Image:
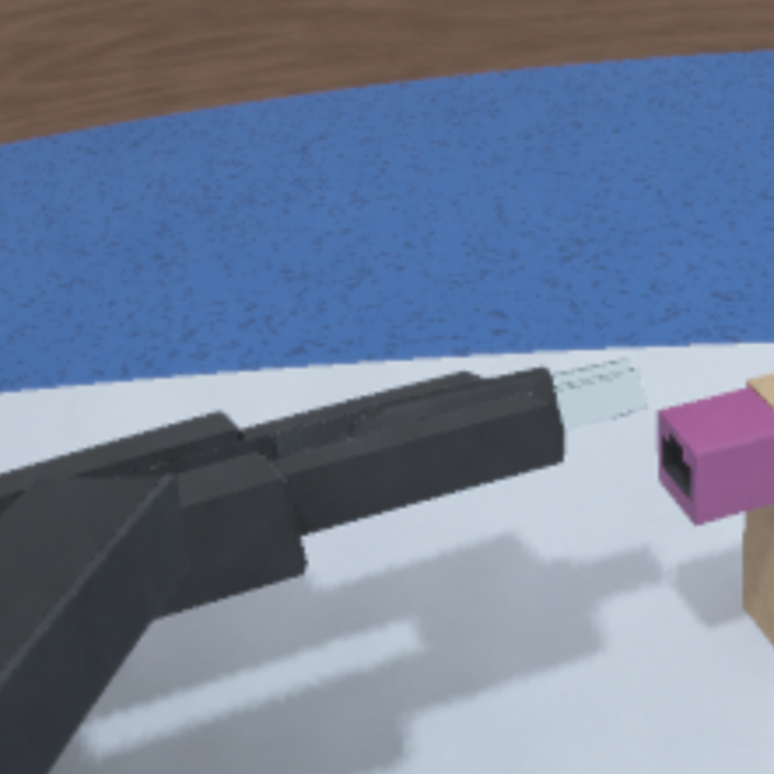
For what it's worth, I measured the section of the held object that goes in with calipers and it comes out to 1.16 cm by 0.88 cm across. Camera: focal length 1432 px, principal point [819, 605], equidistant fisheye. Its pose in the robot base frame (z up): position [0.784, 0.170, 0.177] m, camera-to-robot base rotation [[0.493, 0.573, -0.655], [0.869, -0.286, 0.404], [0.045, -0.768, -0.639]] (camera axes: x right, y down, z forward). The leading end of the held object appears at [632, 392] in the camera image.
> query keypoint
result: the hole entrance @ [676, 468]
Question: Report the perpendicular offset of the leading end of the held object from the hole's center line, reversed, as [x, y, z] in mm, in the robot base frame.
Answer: [7.9, 0.0, -11.6]
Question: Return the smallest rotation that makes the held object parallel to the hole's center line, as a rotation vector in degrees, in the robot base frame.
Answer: [1, 0, 1]
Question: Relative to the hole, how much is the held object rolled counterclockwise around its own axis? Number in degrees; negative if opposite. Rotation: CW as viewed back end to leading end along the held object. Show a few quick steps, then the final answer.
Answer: Across its leading end, its midline runs from [626, 366] to [639, 417]
Matched to the hole, that would run from [632, 368] to [633, 414]
So it's rolled about 37° counterclockwise
=> 37
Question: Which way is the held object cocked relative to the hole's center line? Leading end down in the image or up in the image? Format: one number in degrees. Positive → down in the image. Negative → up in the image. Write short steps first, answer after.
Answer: Leading end at [632, 392]
10 mm back along its center line: [576, 404]
If it were straight, that would be at [576, 406]
The difference has a component of 1.8 px up in the image
At about 6.14 px/mm, that's 1.8 / 6.14 = 0.3 mm
Its back end leans asin(0.3 / 10) = 2° that way, so its leading end points down in the image
=> 2
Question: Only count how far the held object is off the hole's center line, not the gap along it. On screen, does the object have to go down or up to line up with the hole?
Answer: Down
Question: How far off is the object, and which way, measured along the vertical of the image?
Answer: 14.0 mm toward the top
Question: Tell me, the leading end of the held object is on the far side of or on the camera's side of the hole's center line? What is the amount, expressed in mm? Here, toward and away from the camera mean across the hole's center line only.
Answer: 0.2 mm to the camera's side
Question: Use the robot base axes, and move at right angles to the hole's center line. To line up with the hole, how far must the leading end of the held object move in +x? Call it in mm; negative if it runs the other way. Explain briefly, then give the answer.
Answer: Move down in the image ≈ 14.0 mm, along [0.57, 0.00, -0.82]
Move away from the camera ≈ 0.2 mm, along [-0.82, 0.00, -0.57]
x: 14.0 × 0.57 + 0.2 × -0.82 = 7.8 mm
=> 7.8
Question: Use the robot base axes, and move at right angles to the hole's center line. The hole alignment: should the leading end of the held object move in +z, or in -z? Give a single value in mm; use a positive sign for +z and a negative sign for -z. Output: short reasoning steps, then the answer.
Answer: Move down in the image ≈ 14.0 mm, along [0.57, 0.00, -0.82]
Move away from the camera ≈ 0.2 mm, along [-0.82, 0.00, -0.57]
z: 14.0 × -0.82 + 0.2 × -0.57 = -11.6 mm
=> -11.6
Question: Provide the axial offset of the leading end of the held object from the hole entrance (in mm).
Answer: 4.1
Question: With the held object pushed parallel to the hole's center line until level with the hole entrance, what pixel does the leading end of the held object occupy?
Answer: [655, 386]
